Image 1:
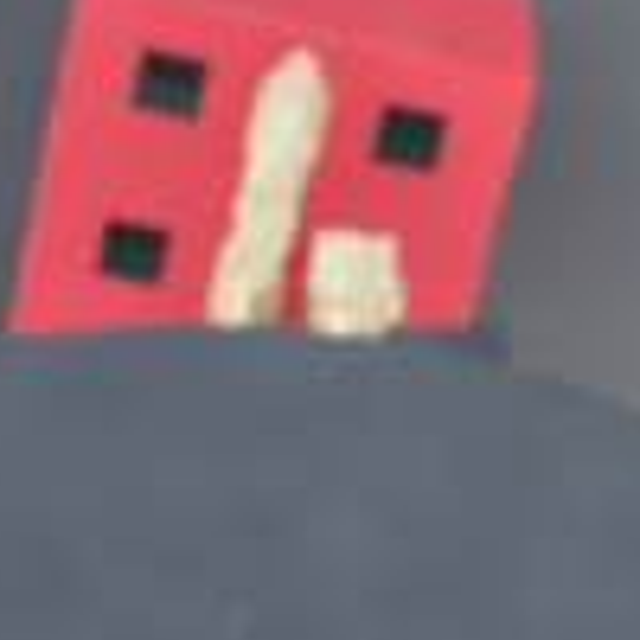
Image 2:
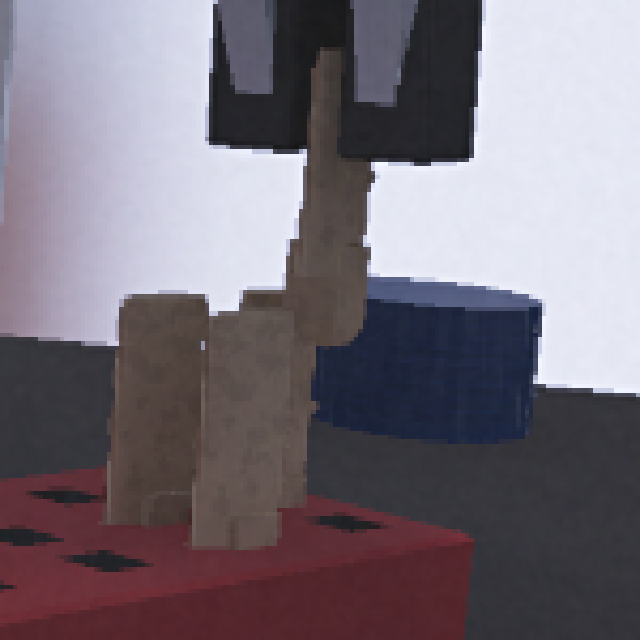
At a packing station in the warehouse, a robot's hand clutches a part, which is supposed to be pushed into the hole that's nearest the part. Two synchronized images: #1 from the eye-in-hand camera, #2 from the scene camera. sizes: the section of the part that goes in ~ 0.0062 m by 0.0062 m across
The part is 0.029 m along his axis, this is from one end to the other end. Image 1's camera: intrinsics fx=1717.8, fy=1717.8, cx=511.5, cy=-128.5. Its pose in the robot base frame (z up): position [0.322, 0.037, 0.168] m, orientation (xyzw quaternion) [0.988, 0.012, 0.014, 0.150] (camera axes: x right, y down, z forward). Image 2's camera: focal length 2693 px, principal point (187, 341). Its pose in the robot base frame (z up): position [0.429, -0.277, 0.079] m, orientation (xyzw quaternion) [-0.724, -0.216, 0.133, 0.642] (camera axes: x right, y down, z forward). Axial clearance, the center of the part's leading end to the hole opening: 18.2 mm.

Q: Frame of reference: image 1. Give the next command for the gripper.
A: Roll the part 11 degrees clockwise, as seen from its tail end. Shift the part 4 mm to the right and 2 mm toward the viewer. Then push it straight in.
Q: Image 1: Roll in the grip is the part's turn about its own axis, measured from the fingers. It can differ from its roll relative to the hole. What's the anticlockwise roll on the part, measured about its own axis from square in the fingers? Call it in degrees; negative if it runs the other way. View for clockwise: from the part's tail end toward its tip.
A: -4
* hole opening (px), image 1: (409, 138)
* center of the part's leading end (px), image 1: (354, 259)
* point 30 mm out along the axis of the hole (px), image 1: (396, 314)
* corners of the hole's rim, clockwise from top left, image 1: (383, 99), (451, 115), (435, 176), (368, 161)
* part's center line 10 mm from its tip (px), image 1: (349, 326)
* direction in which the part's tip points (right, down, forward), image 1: [-0.05, -0.30, 0.95]
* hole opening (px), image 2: (346, 523)
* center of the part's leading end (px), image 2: (319, 341)
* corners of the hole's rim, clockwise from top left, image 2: (302, 519), (341, 513), (390, 526), (351, 532)
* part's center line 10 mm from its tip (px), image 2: (330, 242)
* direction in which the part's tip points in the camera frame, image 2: [-0.11, 0.98, 0.15]
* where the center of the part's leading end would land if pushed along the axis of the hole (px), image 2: (302, 519)
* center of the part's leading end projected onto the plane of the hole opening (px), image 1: (367, 158)
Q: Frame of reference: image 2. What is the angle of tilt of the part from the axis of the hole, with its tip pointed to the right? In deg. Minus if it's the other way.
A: -1
